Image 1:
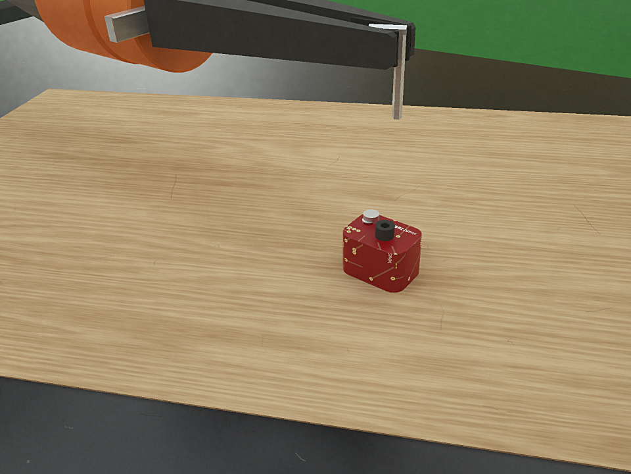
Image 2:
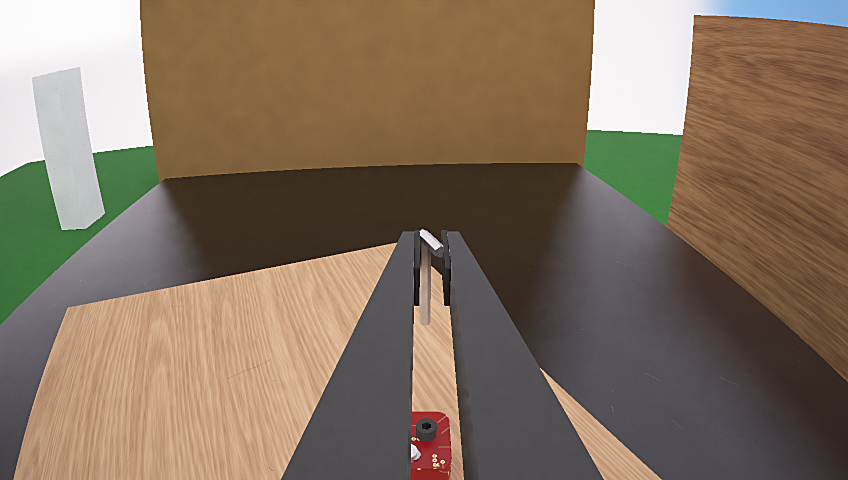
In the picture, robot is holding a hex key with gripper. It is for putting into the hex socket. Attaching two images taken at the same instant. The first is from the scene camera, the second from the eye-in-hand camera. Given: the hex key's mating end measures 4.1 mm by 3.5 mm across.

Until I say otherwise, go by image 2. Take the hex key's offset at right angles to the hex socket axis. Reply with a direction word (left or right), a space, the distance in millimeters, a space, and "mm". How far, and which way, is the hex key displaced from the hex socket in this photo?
left 0.8 mm
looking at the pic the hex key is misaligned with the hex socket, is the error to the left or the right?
to the left
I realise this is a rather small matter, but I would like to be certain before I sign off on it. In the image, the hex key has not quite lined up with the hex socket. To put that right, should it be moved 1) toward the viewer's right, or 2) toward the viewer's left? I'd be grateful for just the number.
1
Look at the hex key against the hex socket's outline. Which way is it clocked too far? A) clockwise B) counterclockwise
B
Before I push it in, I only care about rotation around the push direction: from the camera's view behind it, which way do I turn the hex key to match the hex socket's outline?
Clockwise
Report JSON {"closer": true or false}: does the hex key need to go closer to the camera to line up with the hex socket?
{"closer": true}
